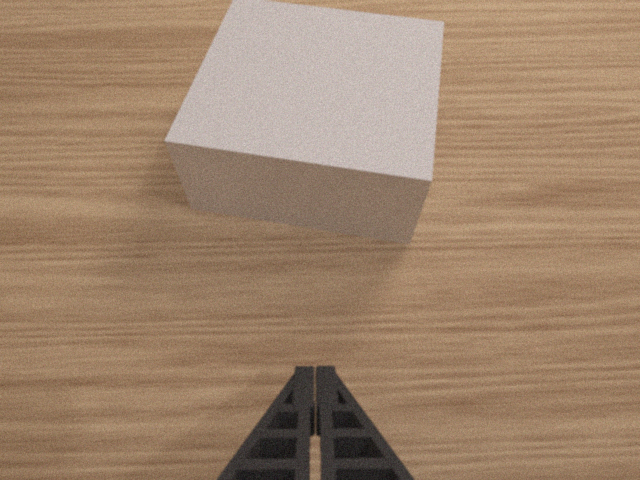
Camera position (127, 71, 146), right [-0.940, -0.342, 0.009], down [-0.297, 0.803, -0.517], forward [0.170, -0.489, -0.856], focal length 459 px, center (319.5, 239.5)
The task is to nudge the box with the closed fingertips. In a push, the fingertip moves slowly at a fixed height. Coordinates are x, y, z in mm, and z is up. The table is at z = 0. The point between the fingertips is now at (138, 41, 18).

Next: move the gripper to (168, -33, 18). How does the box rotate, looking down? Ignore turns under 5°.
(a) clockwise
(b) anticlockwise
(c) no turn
c

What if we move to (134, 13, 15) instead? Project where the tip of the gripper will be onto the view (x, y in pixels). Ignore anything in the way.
(357, 300)

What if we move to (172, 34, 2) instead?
(224, 335)

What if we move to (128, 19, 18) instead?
(371, 320)
